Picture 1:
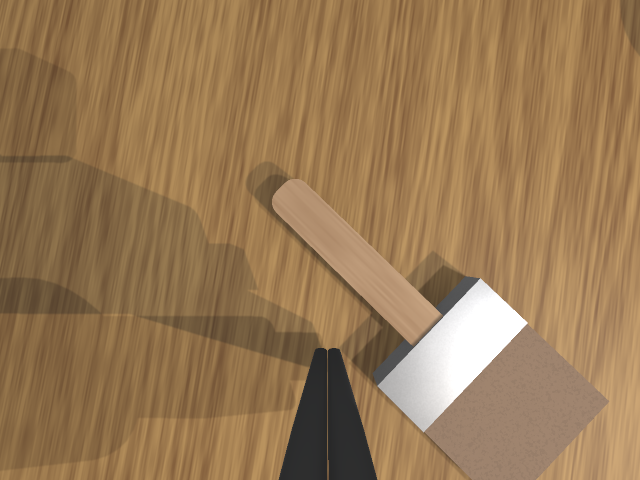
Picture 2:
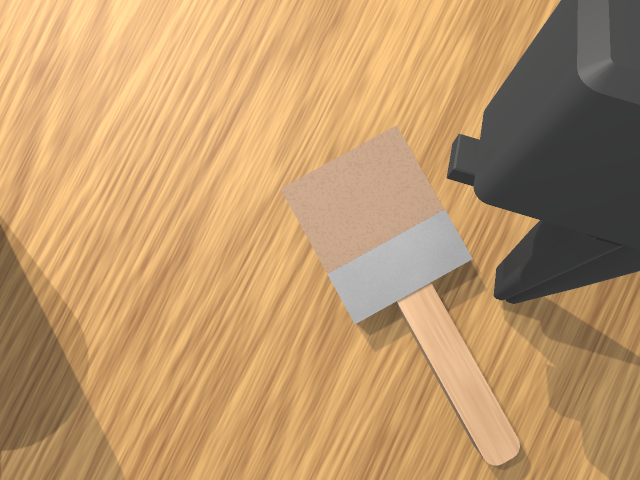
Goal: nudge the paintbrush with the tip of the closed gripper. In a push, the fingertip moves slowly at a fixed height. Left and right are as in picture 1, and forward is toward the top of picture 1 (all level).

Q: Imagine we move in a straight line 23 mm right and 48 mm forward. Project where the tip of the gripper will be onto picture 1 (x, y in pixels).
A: (380, 252)

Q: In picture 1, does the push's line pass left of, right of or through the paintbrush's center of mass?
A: Left of it

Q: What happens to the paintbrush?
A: It slides, and turns clockwise by about 20° (seen from above).
